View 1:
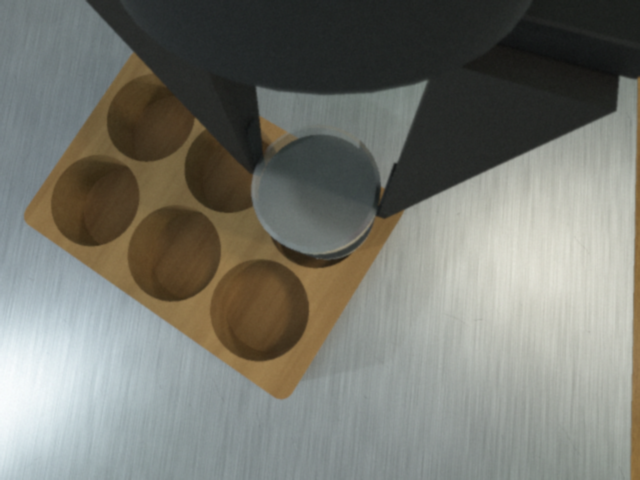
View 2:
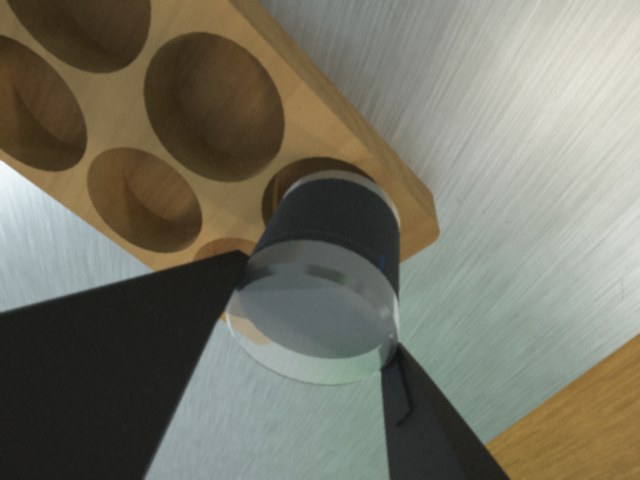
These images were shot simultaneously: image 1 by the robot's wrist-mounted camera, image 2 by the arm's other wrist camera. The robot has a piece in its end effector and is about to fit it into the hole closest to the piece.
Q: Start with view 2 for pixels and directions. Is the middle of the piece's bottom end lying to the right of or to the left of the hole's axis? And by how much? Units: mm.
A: Right, 7 mm
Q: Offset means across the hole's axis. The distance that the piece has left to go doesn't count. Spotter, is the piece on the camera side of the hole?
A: Yes
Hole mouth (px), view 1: [316, 218]
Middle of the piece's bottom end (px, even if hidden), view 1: [327, 213]
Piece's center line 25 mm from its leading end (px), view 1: [323, 204]
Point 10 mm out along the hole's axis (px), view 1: [314, 215]
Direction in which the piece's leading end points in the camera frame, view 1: [0.11, 0.10, 0.99]
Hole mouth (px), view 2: [323, 218]
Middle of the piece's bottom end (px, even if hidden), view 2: [338, 224]
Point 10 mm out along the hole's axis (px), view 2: [320, 230]
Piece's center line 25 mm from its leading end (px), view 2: [328, 261]
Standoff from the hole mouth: 5 mm
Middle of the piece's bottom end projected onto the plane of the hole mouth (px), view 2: [339, 218]
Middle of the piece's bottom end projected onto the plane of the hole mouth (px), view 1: [328, 214]
